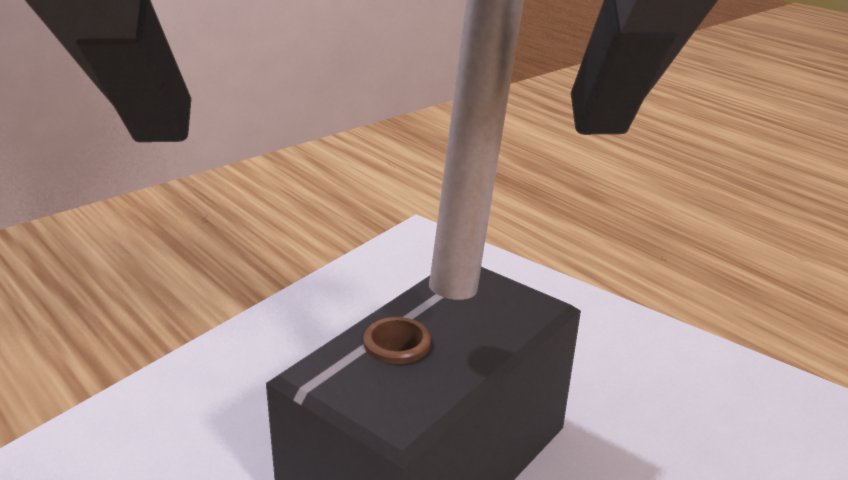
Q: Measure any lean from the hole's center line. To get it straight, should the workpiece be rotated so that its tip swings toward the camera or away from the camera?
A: Away from the camera

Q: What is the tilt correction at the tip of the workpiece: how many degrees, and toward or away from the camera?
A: 5° away from the camera

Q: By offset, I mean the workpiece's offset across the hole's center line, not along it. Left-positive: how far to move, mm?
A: 10.2 mm

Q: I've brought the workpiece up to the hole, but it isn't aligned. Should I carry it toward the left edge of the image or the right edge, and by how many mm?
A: The left edge, 10.2 mm

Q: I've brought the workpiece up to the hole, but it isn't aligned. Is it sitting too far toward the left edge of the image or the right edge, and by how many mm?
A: The right edge, 10.2 mm

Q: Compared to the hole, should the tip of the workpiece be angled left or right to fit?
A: Right.
